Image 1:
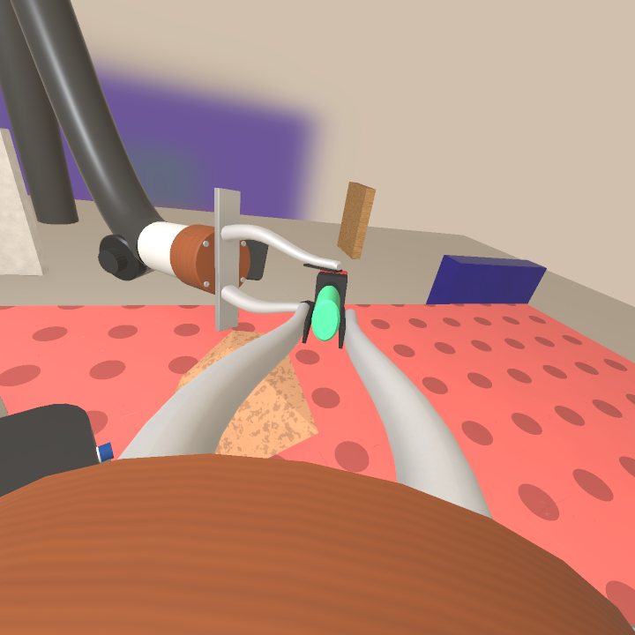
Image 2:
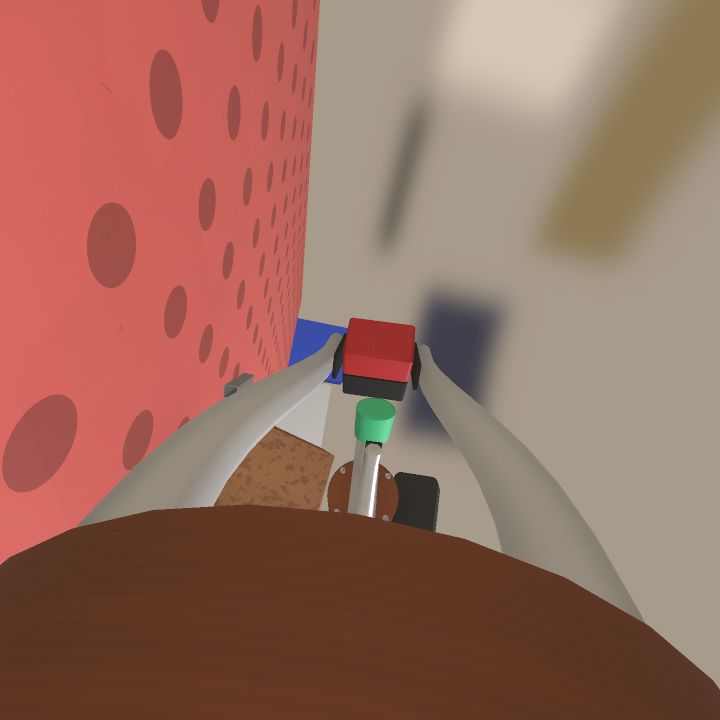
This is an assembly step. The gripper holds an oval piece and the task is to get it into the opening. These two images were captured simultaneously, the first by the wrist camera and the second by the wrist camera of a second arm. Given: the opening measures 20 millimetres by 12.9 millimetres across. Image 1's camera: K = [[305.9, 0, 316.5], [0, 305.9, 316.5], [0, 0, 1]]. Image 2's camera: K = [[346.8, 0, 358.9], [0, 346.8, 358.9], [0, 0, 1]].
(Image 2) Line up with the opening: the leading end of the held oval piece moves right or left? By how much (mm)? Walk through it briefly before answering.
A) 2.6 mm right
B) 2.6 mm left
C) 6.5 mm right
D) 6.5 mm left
Tip at (376, 407), opening at (374, 379)
Gap along the axis ≈ 23.7 mm
Pushed straight in, it lands at (380, 380)
Its miss has a component of 5.9 px right
Scale that way ≈ 2.28 px/mm
Offset = 5.9 / 2.28 = 2.6 mm
Answer: B

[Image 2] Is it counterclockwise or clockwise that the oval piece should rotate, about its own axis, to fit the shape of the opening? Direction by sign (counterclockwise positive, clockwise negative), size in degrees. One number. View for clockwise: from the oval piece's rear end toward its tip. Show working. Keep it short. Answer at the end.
Across its tip, its midline runs from (359, 405) to (393, 410)
Matched to the opening, that would run from (359, 405) to (393, 410)
So it's rolled about 0°
Answer: 0
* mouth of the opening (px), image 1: (330, 297)
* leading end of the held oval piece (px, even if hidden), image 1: (328, 302)
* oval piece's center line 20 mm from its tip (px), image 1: (326, 313)
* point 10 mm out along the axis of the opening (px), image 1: (329, 301)
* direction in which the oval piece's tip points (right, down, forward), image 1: [0.07, -0.31, 0.95]
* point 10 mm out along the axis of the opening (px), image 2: (373, 392)
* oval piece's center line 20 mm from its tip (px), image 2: (373, 425)
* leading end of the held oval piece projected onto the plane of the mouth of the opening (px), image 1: (330, 293)

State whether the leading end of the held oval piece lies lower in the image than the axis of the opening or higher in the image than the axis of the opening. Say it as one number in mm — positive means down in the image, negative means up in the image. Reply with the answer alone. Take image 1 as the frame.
-2.6
